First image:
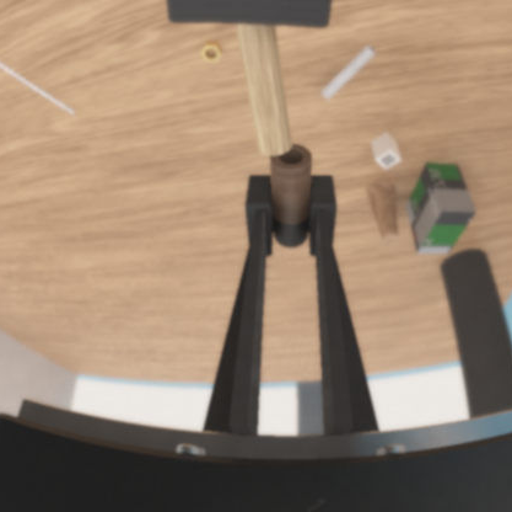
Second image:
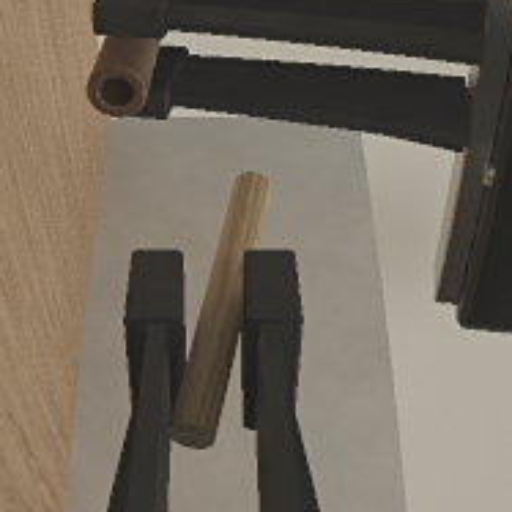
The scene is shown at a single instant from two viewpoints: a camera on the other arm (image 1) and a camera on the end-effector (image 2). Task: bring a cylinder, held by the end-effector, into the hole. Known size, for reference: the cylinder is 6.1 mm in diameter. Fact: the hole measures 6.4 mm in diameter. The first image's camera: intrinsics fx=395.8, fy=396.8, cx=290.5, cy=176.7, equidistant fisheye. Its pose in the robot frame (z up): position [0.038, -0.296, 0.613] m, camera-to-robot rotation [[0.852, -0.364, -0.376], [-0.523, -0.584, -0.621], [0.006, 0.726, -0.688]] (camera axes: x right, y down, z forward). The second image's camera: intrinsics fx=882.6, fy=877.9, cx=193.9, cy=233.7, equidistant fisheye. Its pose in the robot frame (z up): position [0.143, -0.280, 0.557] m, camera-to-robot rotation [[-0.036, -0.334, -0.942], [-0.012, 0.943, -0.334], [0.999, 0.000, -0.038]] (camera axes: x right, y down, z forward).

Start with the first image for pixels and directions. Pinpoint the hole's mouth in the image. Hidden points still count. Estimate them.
(290, 155)
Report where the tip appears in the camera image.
(275, 146)
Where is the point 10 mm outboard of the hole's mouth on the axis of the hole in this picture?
(290, 124)
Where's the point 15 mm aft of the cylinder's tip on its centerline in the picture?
(262, 66)
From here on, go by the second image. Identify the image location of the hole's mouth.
(115, 93)
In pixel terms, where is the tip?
(252, 186)
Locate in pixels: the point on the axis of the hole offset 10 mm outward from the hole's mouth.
(106, 121)
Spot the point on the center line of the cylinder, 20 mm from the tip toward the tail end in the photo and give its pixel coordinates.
(230, 277)
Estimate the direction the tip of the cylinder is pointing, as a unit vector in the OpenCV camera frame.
[0.21, -0.71, 0.68]
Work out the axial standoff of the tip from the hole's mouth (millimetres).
24.1
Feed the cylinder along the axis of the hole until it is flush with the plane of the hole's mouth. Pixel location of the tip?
(257, 109)
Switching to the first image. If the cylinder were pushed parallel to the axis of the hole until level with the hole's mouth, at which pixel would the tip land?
(278, 232)
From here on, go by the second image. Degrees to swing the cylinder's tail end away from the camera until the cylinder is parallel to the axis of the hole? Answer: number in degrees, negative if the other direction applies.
-8
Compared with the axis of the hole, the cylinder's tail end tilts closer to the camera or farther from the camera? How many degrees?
8 degrees farther
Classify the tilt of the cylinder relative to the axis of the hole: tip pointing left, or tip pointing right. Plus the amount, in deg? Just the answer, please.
6 degrees right
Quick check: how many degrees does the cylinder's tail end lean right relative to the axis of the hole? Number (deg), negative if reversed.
-6
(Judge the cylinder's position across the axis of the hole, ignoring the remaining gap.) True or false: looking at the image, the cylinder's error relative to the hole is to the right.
True
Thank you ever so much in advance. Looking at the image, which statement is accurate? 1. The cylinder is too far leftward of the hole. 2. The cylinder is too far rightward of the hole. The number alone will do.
2
